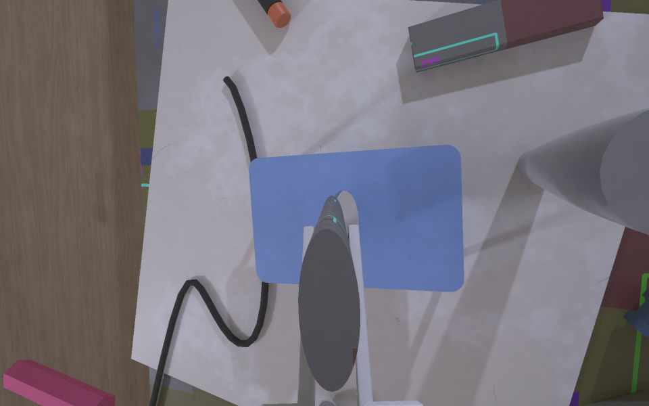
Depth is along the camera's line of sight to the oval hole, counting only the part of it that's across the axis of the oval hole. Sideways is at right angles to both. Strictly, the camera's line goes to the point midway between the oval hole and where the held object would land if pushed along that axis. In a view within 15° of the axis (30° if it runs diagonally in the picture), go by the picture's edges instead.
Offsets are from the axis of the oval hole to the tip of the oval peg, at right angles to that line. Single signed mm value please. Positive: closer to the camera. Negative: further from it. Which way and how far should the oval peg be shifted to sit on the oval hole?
1.9

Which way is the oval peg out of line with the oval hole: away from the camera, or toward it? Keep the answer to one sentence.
It is out of line away from the camera.

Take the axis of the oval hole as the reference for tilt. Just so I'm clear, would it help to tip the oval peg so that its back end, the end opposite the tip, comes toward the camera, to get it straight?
No

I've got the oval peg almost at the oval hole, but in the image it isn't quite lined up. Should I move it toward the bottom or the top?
bottom
